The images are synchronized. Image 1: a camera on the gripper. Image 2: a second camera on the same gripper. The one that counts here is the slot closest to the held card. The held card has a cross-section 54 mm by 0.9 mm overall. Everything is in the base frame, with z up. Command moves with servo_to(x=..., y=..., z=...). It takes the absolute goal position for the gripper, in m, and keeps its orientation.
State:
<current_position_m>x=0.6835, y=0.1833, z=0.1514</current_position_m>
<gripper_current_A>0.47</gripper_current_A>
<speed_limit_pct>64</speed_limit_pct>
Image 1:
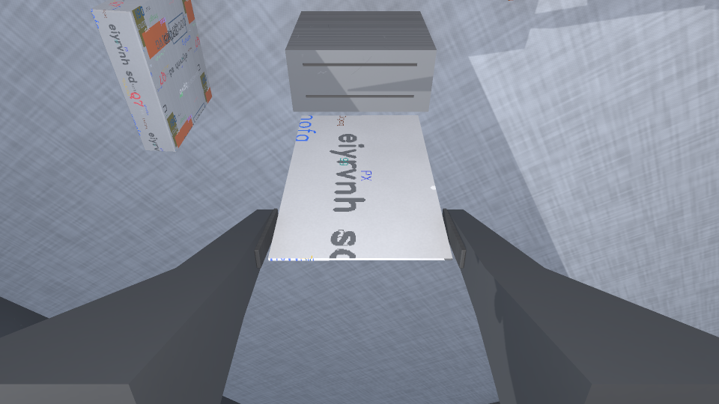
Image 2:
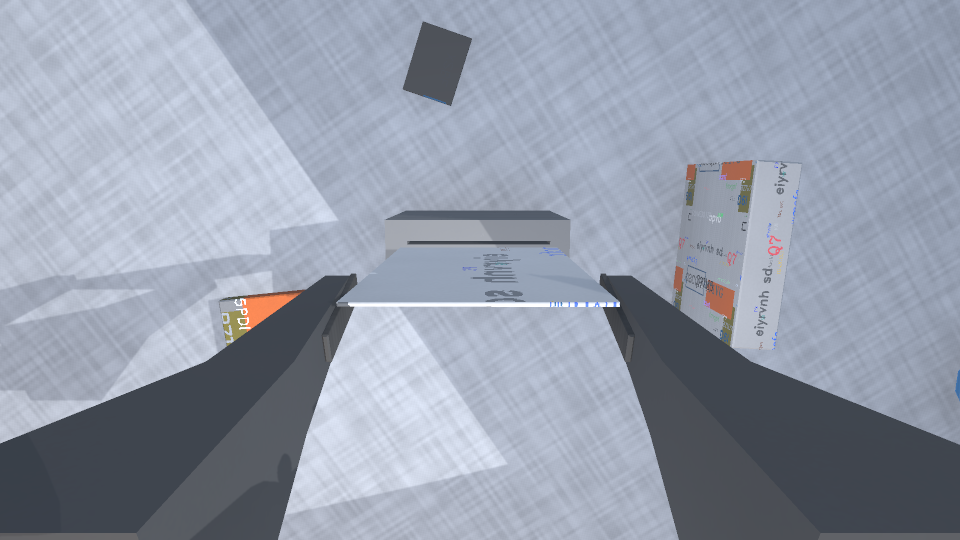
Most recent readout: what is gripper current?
0.47 A
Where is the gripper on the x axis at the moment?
0.6835 m
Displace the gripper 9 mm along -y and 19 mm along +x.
servo_to(x=0.7025, y=0.1743, z=0.1514)
